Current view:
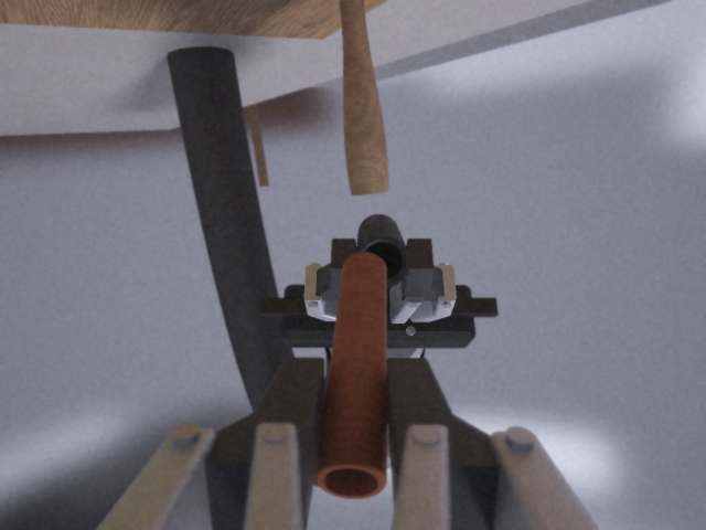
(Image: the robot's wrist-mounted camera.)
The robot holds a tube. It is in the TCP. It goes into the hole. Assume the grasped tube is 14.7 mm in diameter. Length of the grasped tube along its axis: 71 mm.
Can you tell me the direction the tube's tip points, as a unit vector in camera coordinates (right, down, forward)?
[0.06, -0.60, 0.80]
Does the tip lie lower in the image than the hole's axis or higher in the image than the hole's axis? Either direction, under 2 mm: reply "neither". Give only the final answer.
Higher
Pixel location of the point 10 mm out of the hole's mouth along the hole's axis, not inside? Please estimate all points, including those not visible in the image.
x=383, y=269
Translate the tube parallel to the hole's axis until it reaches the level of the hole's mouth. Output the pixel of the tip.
x=364, y=255
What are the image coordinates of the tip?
x=364, y=269
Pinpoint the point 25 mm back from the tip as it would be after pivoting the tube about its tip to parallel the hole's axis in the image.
x=364, y=294
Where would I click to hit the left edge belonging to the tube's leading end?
x=342, y=269
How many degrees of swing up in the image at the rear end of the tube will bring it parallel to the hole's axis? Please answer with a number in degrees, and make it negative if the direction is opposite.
21.3
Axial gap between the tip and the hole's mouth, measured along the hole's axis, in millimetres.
19.4 mm
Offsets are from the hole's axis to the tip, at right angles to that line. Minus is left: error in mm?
-6.7 mm
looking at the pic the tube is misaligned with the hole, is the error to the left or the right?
to the left
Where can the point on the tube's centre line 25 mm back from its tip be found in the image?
x=361, y=322
